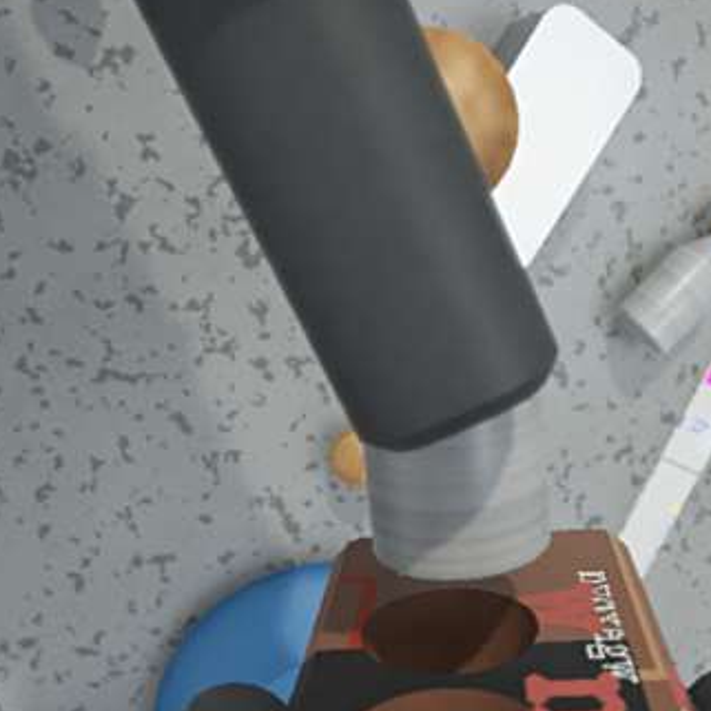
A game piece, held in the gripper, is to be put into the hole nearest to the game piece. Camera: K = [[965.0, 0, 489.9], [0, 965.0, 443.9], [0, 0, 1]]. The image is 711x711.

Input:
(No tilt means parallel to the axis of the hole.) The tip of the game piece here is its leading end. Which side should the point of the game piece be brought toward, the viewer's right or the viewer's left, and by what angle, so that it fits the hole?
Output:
The viewer's left, 2°
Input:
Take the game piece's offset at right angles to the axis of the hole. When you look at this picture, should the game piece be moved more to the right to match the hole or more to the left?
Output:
left
